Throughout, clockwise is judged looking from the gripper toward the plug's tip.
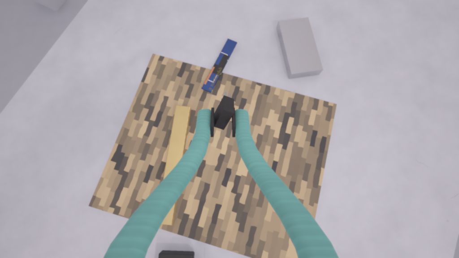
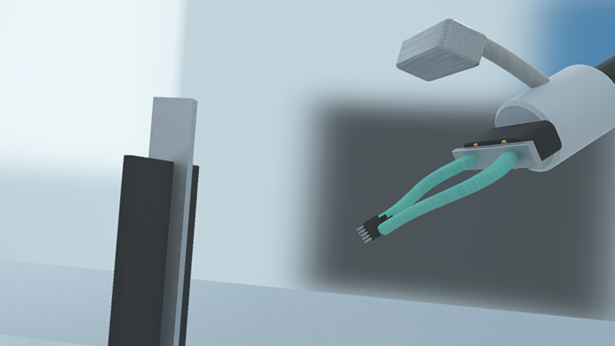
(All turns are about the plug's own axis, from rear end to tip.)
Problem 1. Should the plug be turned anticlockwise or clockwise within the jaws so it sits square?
anticlockwise

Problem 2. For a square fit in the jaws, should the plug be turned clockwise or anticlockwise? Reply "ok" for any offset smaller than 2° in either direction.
anticlockwise

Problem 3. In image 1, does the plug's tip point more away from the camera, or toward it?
away
